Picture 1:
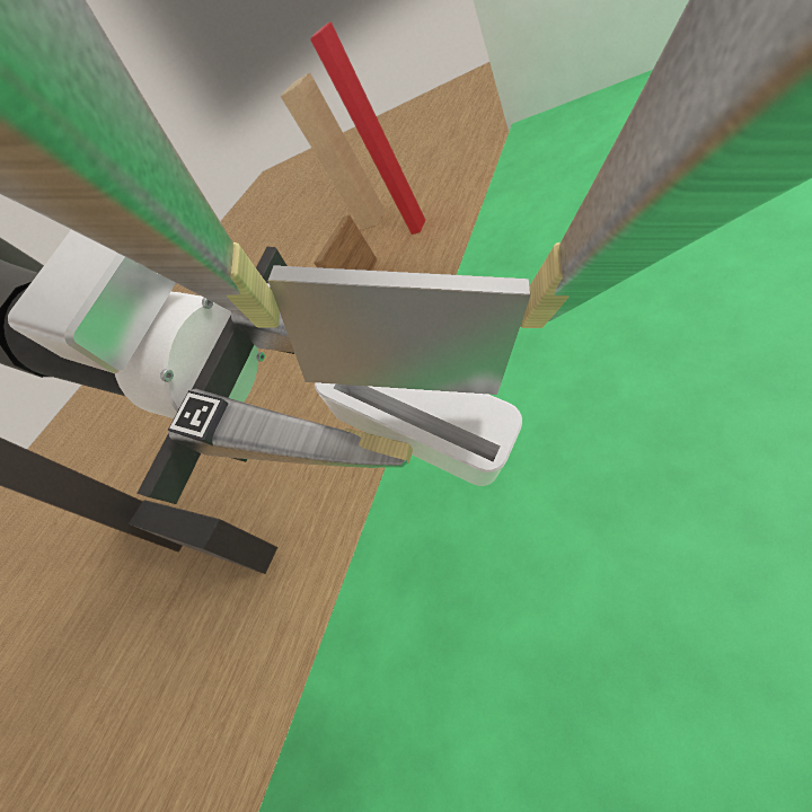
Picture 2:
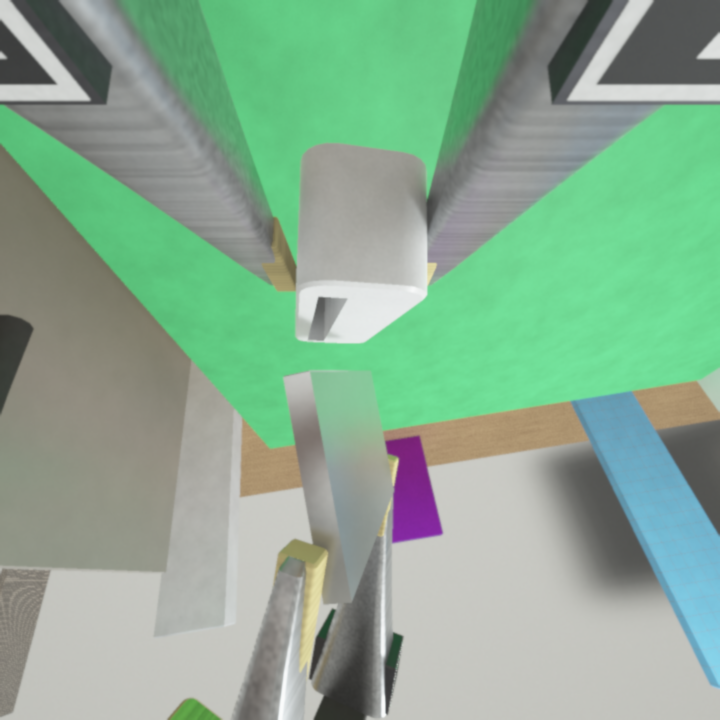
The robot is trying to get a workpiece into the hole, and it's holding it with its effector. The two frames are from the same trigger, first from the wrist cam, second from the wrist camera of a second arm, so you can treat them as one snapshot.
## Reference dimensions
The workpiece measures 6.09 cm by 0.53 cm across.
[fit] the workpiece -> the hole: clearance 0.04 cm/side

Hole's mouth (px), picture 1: (413, 415)
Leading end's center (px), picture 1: (401, 381)
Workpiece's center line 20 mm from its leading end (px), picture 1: (399, 340)
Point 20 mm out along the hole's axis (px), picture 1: (408, 393)
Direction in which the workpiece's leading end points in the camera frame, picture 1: [0.00, 0.53, 0.85]
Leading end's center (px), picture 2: (340, 372)
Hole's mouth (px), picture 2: (321, 325)
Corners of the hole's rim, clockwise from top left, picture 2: (318, 296), (348, 298), (323, 341), (307, 340)
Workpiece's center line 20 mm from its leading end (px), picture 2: (354, 447)
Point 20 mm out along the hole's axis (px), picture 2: (319, 396)
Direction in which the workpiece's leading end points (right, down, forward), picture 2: [-0.19, -0.98, 0.07]
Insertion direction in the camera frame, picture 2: [0.02, -1.00, 0.09]
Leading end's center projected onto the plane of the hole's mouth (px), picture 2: (341, 322)
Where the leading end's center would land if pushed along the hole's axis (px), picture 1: (404, 397)
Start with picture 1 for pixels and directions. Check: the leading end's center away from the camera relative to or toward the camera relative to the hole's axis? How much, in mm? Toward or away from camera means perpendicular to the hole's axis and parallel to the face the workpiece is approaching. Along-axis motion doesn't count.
7 mm away
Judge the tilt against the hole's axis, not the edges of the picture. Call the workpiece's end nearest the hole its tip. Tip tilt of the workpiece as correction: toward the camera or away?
As correction, the tip should be tilted 10° away from the camera.
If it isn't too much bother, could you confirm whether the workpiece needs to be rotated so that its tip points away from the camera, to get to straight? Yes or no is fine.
Yes
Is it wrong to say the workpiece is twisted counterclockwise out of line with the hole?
No
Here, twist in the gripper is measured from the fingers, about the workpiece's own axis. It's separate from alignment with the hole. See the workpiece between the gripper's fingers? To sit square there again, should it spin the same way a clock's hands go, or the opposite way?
It should spin the opposite way to a clock's hands, by 4°.
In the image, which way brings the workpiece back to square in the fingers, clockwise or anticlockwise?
anticlockwise
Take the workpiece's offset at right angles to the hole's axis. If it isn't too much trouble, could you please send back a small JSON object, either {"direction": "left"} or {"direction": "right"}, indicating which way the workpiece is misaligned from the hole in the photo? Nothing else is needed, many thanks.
{"direction": "left"}
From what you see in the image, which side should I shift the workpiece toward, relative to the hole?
The right
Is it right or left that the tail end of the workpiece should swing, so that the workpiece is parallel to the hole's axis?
Left
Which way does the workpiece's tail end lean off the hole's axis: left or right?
Right
